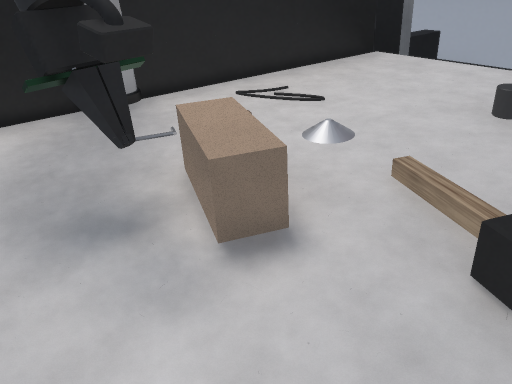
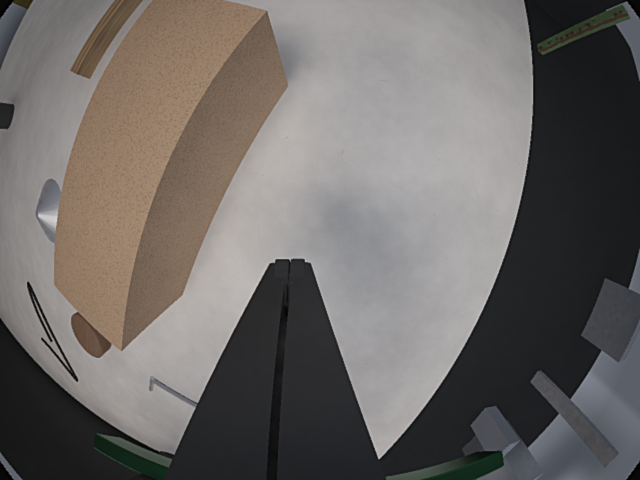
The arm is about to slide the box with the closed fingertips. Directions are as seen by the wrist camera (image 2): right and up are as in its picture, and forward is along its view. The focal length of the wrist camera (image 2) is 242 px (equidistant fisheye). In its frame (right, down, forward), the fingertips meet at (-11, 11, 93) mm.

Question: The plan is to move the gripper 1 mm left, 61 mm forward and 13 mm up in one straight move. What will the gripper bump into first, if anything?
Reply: Nothing

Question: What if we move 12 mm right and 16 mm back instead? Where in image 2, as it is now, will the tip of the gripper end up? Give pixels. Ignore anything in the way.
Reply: (323, 274)

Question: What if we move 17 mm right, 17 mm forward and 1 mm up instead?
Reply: (332, 262)
